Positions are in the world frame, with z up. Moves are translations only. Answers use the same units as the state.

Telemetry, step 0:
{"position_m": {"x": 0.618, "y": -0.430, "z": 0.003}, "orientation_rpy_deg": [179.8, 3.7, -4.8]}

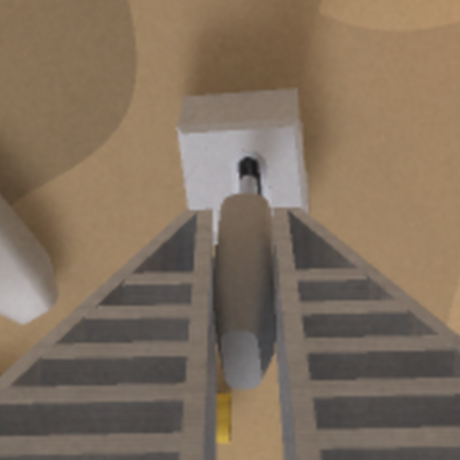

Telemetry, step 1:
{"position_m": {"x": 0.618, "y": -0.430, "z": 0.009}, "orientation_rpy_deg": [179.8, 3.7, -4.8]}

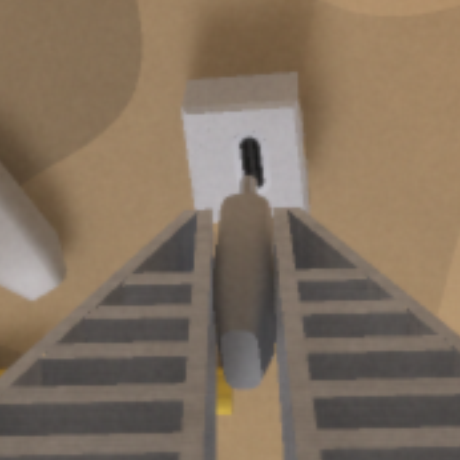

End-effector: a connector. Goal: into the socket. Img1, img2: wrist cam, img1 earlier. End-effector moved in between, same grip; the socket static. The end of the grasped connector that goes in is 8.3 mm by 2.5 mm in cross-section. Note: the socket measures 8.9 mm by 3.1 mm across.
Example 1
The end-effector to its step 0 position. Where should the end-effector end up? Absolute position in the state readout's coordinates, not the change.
{"x": 0.618, "y": -0.430, "z": 0.003}
